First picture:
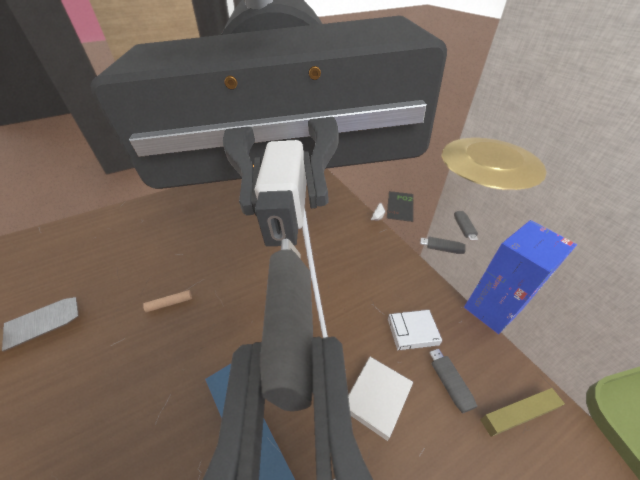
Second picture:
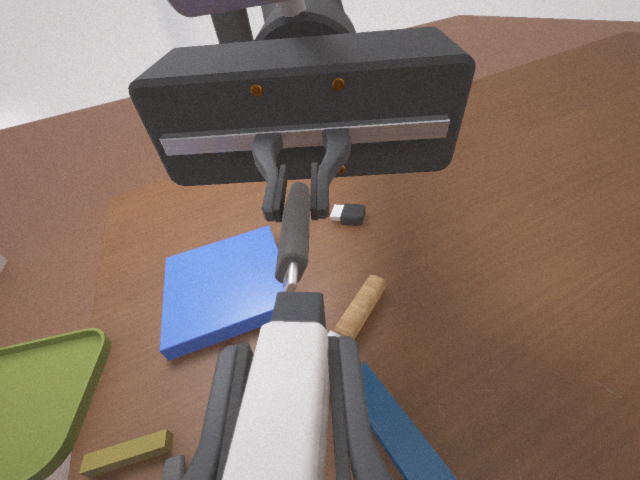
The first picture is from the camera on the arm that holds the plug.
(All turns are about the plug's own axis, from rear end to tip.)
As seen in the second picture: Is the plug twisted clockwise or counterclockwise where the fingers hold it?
clockwise
